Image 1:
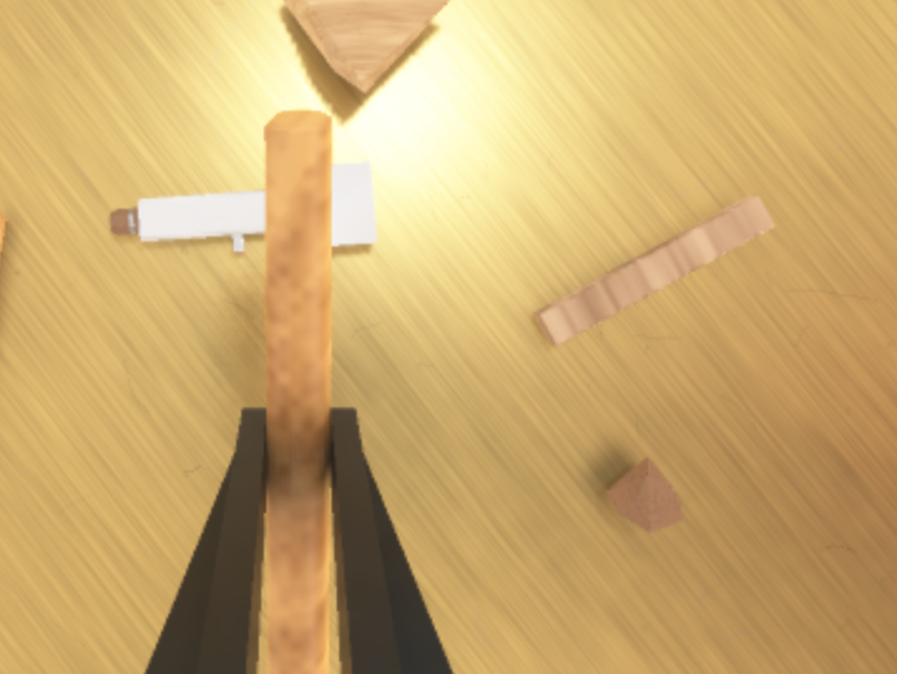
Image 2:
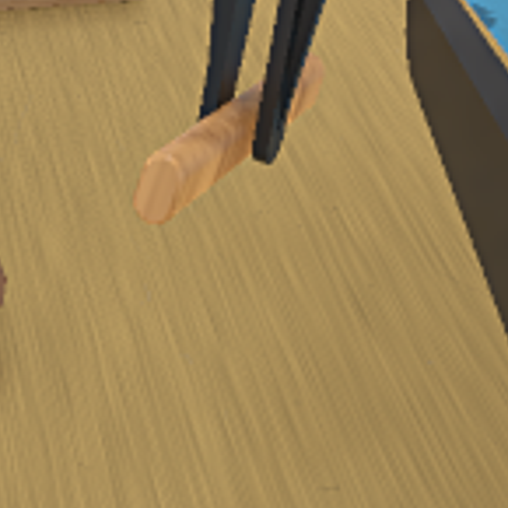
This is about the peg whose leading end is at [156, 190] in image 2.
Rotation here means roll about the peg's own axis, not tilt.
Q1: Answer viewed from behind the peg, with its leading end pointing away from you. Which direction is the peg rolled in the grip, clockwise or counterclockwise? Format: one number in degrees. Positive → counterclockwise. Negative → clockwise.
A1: 8
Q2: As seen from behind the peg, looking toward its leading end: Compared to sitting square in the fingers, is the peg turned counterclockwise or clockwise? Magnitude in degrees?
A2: Counterclockwise, 8 degrees
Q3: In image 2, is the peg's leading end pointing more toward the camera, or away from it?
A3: Toward
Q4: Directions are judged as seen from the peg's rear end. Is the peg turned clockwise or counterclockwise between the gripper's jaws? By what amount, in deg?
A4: Counterclockwise, 8 degrees
